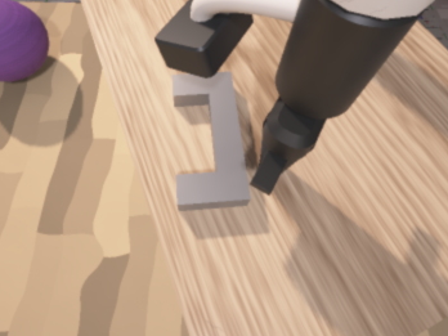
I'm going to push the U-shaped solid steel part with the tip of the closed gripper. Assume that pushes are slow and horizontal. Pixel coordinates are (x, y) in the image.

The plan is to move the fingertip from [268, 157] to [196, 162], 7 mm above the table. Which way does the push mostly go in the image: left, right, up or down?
left

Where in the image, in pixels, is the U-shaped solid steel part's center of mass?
[214, 135]

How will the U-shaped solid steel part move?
It slides, and turns clockwise by about 35° (seen from above).
